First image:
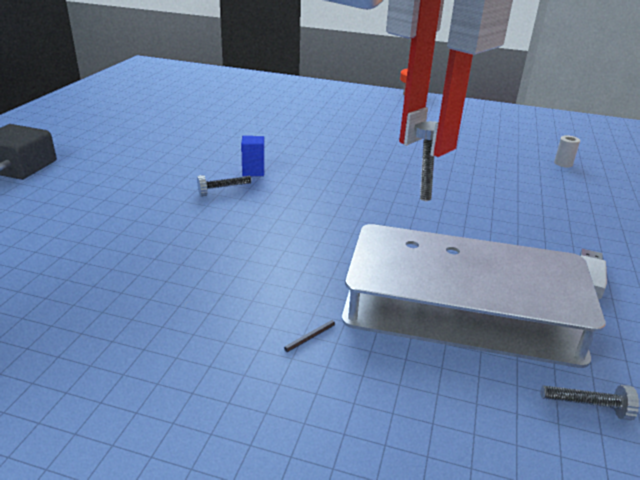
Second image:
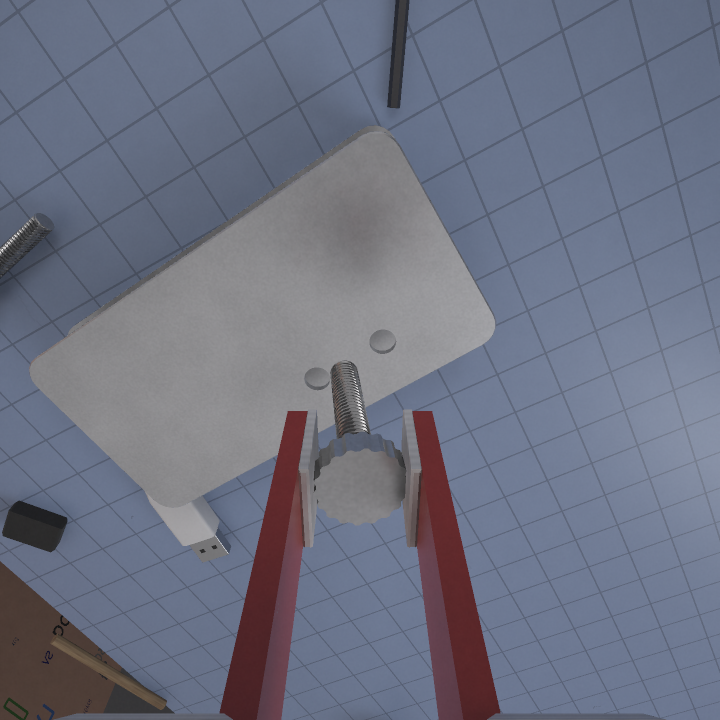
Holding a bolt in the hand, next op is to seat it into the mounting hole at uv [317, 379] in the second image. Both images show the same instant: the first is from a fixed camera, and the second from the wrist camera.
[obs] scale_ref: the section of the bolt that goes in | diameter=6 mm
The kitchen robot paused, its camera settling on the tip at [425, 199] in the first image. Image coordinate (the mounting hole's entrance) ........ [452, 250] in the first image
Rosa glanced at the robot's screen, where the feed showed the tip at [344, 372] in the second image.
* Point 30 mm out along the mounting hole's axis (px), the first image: [462, 201]
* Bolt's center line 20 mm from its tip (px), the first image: [428, 160]
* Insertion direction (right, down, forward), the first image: [-0.04, 0.84, 0.53]
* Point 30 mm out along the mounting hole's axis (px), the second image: [308, 440]
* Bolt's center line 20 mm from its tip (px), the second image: [352, 424]
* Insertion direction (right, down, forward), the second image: [0.00, -0.45, 0.89]
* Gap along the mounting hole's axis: 35.3 mm
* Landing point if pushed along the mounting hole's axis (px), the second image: [347, 310]
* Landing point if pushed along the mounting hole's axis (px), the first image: [416, 258]
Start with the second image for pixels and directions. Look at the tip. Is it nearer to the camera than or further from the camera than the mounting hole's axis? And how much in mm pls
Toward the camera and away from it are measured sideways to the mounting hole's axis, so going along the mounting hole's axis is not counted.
21.9 mm nearer
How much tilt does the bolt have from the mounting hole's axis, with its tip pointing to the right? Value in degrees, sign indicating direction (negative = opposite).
-5
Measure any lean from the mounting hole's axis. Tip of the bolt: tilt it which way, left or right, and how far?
5° to the right
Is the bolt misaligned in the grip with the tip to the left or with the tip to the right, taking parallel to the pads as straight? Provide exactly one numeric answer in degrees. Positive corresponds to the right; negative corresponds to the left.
-6
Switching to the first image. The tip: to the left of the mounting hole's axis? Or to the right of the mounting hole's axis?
Left
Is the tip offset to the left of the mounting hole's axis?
Yes
